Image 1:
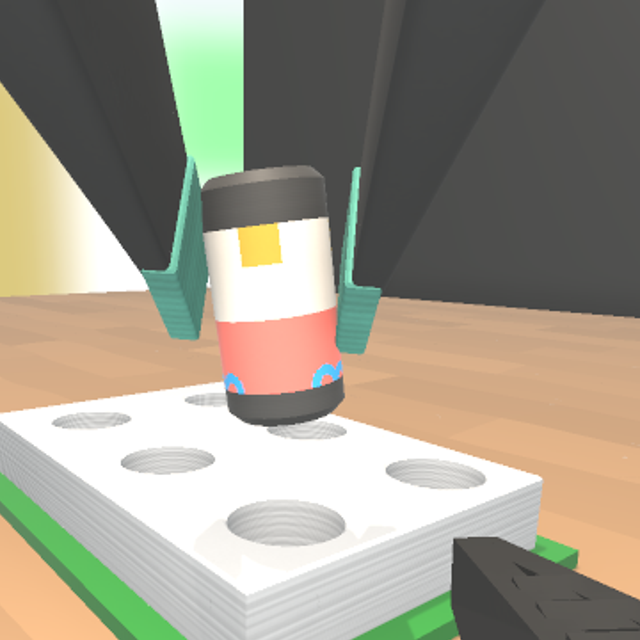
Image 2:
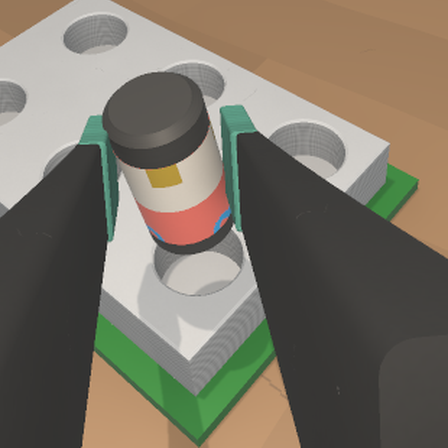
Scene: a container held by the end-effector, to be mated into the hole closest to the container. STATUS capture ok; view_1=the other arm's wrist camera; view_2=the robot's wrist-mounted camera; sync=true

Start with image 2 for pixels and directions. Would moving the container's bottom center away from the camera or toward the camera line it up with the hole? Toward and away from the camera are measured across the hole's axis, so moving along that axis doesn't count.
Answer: Away
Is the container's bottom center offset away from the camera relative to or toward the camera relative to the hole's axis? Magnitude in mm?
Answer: Toward, 8 mm
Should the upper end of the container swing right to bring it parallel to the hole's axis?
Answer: Yes
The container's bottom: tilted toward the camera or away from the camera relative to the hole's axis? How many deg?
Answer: Away, 1 degree
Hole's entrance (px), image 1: (286, 518)
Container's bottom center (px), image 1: (287, 411)
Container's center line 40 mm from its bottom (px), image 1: (261, 193)
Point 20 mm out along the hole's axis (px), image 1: (287, 427)
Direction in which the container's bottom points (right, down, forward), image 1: [0.12, 0.96, 0.26]
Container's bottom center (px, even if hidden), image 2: (193, 220)
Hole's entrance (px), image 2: (198, 253)
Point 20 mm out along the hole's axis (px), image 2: (191, 208)
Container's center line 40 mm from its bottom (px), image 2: (153, 112)
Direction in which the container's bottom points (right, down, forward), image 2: [0.22, 0.72, 0.66]
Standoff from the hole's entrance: 26 mm
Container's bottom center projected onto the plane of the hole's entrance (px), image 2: (201, 278)
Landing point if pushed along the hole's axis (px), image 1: (285, 534)
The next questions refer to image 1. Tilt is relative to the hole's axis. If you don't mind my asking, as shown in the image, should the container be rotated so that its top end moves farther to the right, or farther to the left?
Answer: Its top end should move 8° farther to the right.
